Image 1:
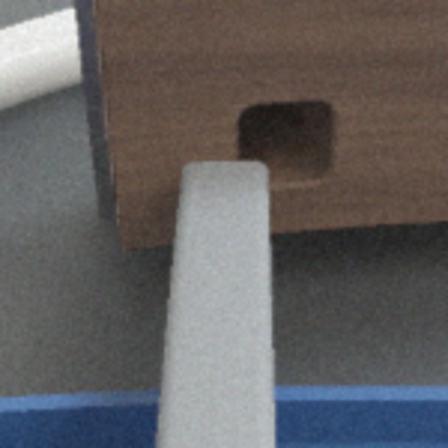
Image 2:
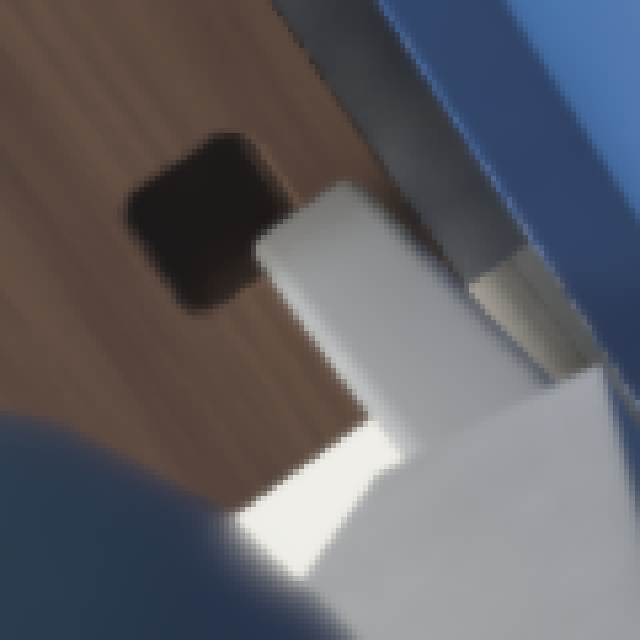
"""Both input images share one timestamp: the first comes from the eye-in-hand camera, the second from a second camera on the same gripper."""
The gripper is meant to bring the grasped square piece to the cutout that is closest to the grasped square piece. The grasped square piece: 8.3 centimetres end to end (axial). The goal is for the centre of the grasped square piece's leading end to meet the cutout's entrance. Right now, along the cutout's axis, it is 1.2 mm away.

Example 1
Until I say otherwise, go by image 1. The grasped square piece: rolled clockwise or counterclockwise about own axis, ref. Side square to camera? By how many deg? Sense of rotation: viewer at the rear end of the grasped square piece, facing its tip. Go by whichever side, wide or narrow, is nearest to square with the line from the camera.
Counterclockwise, 2.6°
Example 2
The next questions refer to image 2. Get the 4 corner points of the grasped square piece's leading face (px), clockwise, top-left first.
(248, 246), (354, 172), (418, 269), (315, 342)
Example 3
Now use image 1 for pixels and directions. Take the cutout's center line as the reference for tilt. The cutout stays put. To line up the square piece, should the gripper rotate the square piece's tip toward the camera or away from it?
Rotate the tip 3.4° toward the camera.
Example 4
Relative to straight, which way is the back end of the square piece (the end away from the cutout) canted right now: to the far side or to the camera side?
Camera side
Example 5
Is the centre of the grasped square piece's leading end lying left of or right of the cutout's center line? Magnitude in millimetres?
Left, 10.3 mm
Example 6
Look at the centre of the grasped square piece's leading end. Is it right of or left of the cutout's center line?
Left
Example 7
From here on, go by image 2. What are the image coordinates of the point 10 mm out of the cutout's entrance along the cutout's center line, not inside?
(230, 236)
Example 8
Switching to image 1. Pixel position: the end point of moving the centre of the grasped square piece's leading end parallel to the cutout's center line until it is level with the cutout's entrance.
(223, 192)
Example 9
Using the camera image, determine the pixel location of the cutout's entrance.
(285, 146)
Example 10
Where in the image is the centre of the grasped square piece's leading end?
(225, 196)
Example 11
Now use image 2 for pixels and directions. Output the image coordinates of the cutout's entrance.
(219, 222)
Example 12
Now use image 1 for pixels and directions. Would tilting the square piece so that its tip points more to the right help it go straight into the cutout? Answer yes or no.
no
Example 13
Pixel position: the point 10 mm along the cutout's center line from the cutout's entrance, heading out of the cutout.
(302, 183)
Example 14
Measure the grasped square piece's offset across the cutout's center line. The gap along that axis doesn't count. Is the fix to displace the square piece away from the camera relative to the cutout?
No
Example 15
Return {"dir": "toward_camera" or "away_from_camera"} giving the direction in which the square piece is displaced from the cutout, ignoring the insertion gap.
{"dir": "away_from_camera"}
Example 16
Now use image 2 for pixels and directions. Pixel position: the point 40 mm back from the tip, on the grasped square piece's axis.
(462, 407)
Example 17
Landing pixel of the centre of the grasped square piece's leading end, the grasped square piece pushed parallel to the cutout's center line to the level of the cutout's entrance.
(333, 256)
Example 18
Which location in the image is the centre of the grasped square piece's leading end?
(335, 258)
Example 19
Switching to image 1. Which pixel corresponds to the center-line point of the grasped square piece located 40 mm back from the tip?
(218, 394)
